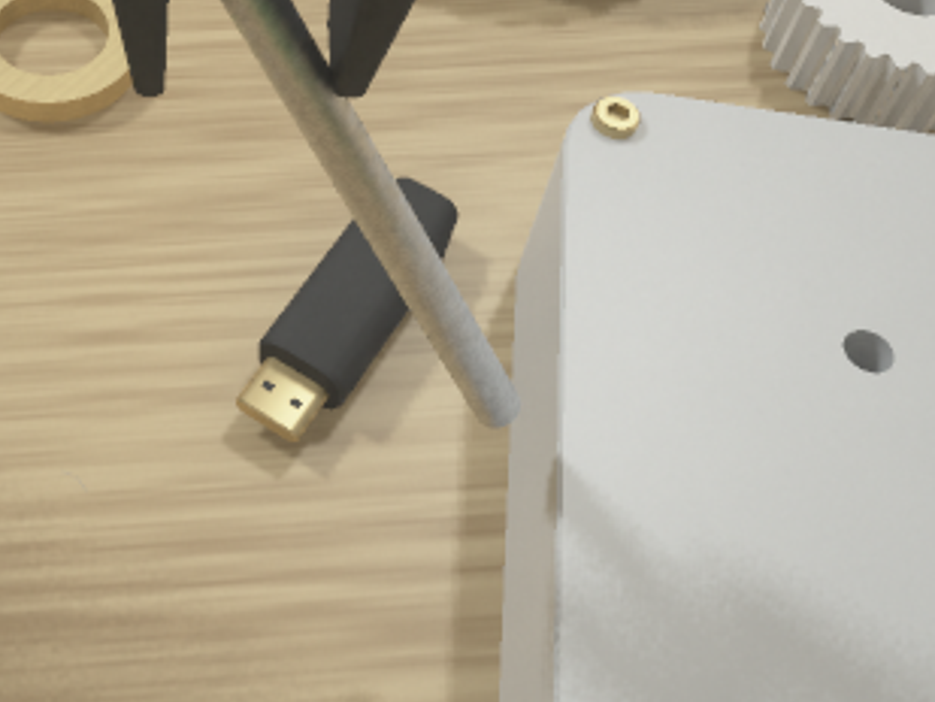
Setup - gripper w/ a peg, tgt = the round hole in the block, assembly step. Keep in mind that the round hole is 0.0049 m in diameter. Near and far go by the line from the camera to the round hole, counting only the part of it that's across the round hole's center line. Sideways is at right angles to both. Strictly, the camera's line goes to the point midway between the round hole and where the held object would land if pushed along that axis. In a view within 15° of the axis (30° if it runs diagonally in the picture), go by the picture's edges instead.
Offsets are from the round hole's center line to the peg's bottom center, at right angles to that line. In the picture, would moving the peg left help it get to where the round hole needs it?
No
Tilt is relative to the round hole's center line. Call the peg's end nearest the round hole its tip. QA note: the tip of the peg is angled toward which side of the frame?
Right
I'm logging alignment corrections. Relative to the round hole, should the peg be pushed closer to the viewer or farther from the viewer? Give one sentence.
It should be pushed farther from the viewer.
